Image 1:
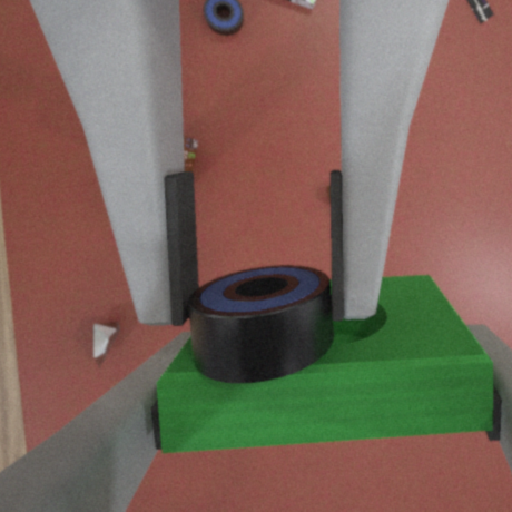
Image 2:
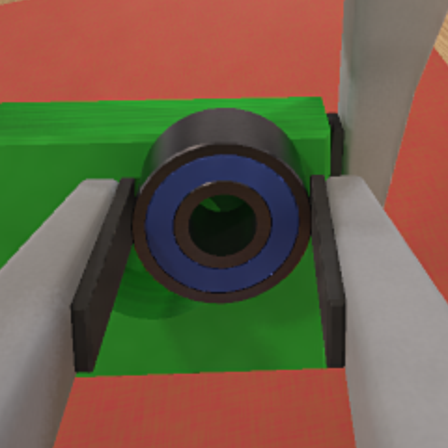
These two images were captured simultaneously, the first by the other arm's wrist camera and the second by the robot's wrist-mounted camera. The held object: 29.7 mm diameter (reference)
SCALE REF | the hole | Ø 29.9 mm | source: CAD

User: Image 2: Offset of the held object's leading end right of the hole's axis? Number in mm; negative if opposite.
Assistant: 10.9
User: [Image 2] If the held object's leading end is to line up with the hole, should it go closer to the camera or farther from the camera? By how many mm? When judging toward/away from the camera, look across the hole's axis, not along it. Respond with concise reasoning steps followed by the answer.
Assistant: Image 2: leading end at (222, 183), hole at (152, 249)
Image 1: leading end at (266, 341), hole at (328, 316)
Let g be the gap along the axis, d the offset away from image 2's camera, and s the offset to the right in image 2
s ≈ 10.9 mm
In image 2 it looks -12.7 mm out along the axis: 0.59 g + 0.81 d - 0.05 s = -12.7
In image 1 it looks -4.5 mm out along the axis: 0.91 g + 0.41 d + 0.08 s = -4.5
Solving: g = 1.3 mm, d = -15.9 mm
Answer: farther, 15.9 mm
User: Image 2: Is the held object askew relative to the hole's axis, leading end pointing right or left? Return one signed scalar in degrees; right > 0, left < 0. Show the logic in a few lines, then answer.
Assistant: Leading end at (222, 183)
10 mm back along its center line: (222, 216)
If it were straight, that would be at (220, 216)
The difference has a component of 2.3 px right
At about 5.98 px/mm, that's 2.3 / 5.98 = 0.4 mm
Its rear end leans asin(0.4 / 10) = 2° that way, so its leading end points left
Answer: -2
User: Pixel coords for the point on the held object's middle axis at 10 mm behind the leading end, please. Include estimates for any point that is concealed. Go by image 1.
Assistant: (262, 297)
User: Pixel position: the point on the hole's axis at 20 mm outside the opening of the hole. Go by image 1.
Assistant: (326, 239)
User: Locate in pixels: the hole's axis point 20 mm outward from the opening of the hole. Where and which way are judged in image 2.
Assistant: (134, 331)
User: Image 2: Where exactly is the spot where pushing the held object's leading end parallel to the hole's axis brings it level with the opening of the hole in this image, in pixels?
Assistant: (223, 179)
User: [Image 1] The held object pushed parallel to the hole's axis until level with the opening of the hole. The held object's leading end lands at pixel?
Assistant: (267, 347)
